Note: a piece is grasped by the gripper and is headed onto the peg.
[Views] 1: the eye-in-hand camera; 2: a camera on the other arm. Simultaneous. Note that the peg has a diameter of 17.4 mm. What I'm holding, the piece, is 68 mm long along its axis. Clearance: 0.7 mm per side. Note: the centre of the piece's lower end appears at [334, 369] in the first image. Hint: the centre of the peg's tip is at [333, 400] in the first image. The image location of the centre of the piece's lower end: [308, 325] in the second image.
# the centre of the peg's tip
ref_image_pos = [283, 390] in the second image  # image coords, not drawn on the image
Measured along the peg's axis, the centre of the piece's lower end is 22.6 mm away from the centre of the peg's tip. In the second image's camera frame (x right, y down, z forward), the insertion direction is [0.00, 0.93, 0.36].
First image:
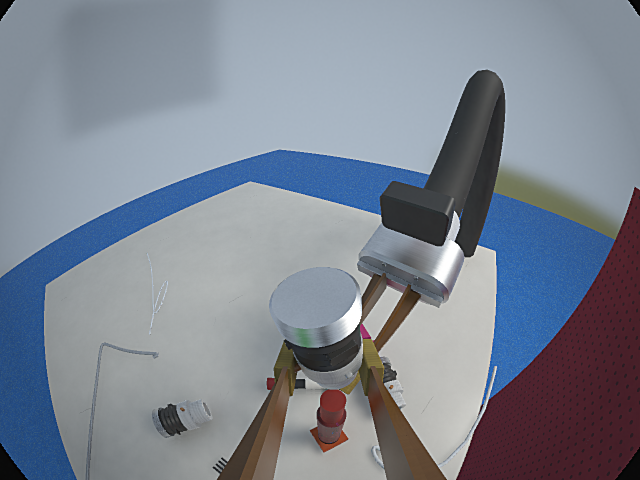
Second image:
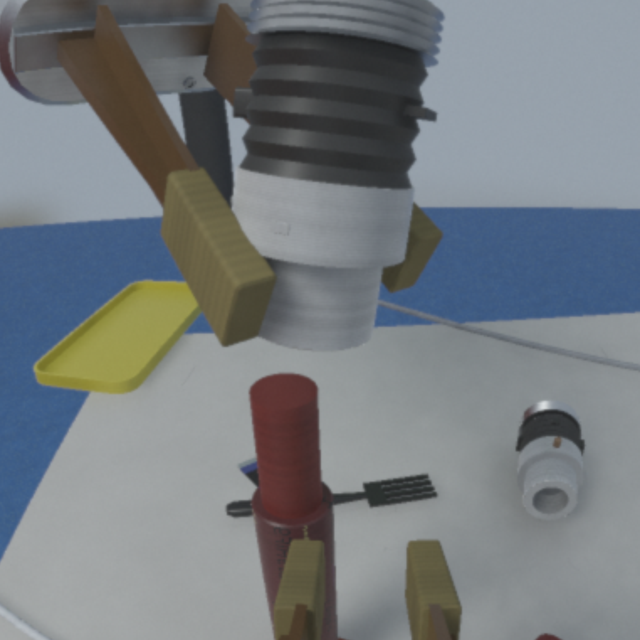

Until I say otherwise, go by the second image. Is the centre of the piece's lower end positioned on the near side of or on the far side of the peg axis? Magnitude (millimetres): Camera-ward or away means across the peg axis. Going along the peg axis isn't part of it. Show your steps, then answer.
The second image: bottom at [308, 325], peg at [283, 390]
The first image: bottom at [334, 369], peg at [333, 400]
Let g be the gap along the axis, d the offset away from the second image's camera, and s the offset to the right in the second image
s ≈ 6.5 mm
In the second image it looks 13.3 mm out along the axis: 0.85 g + 0.52 d - 0.01 s = 13.3
In the first image it looks 19.6 mm out along the axis: 0.33 g - 0.85 d + 0.42 s = 19.6
Solving: g = 22.5 mm, d = -11.1 mm
Answer: near side, 11.1 mm

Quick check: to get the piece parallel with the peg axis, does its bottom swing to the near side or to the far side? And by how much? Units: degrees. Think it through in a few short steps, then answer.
If it were straight, the piece would be seen about 65° from end-on
It's seen about 70° from end-on
Its back end leans 70 - 65 = 5° to the far side, so its bottom points to the near side
Answer: far side, 5°

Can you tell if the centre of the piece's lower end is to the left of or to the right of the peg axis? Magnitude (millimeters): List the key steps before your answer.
Bottom at [308, 325], peg at [283, 390]
Gap along the axis ≈ 22.6 mm
Pushed straight on, it lands at [311, 413]
Its miss has a component of 26.9 px right
Scale that way ≈ 4.14 px/mm
Offset = 26.9 / 4.14 = 6.5 mm
Answer: right, 6.5 mm
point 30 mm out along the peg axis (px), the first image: [335, 383]
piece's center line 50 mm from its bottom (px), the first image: [320, 321]
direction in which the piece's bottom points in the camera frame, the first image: [0.17, 0.85, 0.49]
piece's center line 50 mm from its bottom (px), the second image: [337, 87]
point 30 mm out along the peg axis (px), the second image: [276, 276]
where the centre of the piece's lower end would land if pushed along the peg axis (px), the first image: [333, 383]
